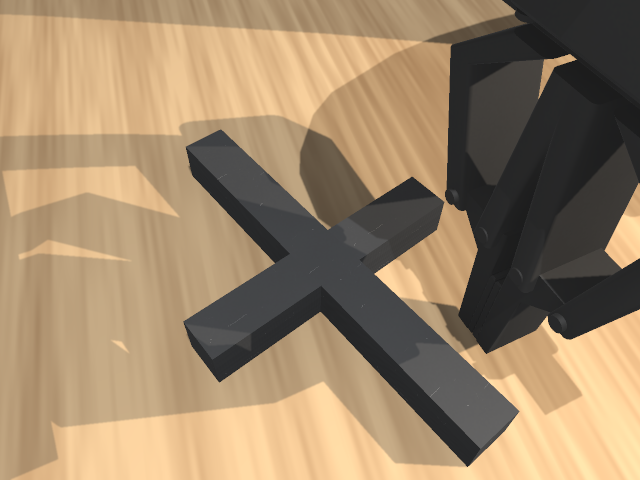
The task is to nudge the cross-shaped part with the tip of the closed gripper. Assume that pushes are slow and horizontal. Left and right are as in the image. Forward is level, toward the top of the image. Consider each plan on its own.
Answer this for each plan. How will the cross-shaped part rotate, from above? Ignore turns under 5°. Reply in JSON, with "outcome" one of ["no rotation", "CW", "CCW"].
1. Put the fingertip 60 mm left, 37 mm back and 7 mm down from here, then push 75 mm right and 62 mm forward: {"outcome": "CCW"}
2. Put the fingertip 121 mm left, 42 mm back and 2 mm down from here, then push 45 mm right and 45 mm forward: {"outcome": "no rotation"}
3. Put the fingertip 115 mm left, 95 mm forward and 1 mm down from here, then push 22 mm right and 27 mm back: {"outcome": "no rotation"}
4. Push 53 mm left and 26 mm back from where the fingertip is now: {"outcome": "CW"}
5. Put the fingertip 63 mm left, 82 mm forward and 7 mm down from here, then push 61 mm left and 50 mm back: {"outcome": "CCW"}
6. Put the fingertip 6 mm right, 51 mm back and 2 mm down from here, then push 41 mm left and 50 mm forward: {"outcome": "no rotation"}
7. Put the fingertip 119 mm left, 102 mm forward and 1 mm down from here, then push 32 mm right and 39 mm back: {"outcome": "no rotation"}
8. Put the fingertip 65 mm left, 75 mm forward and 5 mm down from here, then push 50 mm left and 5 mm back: {"outcome": "CCW"}
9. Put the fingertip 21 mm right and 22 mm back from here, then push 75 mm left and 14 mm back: {"outcome": "CW"}
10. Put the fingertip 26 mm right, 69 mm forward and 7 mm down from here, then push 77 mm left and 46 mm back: {"outcome": "no rotation"}
